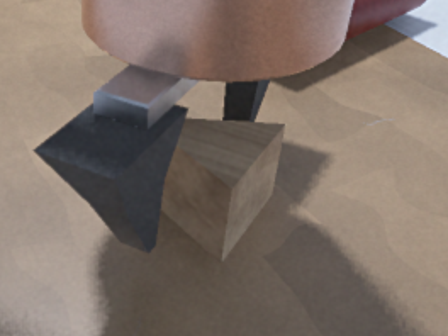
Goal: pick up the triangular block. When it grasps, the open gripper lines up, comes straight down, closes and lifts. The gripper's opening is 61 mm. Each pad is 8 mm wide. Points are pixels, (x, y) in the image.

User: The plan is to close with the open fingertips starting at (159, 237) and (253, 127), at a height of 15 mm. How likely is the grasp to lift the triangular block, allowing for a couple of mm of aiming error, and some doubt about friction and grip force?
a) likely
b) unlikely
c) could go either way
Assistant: c
